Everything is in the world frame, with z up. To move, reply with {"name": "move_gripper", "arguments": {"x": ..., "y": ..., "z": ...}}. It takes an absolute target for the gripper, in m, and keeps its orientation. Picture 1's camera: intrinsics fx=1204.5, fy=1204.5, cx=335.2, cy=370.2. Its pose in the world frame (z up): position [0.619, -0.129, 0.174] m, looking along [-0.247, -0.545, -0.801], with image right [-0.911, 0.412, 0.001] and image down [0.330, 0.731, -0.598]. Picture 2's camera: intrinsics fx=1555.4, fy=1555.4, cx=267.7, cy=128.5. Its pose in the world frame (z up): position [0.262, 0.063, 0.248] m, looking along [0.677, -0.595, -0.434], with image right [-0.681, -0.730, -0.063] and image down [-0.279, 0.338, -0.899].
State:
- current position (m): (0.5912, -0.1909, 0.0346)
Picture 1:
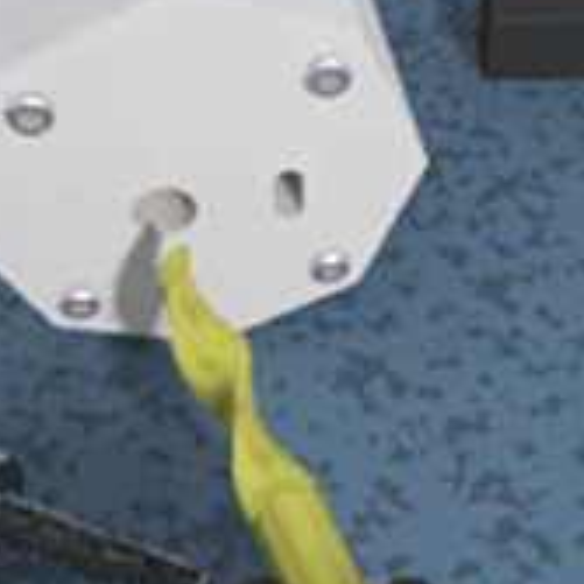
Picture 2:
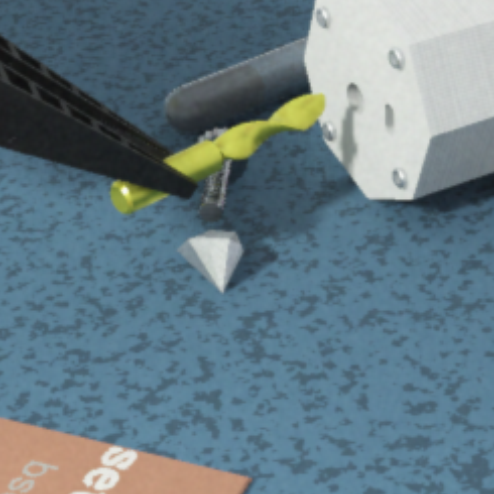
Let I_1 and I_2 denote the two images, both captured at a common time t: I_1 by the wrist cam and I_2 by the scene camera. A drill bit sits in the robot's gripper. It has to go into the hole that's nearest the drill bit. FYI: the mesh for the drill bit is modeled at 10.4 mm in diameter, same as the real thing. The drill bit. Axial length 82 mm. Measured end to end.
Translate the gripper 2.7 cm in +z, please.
{"name": "move_gripper", "arguments": {"x": 0.5912, "y": -0.1909, "z": 0.0616}}
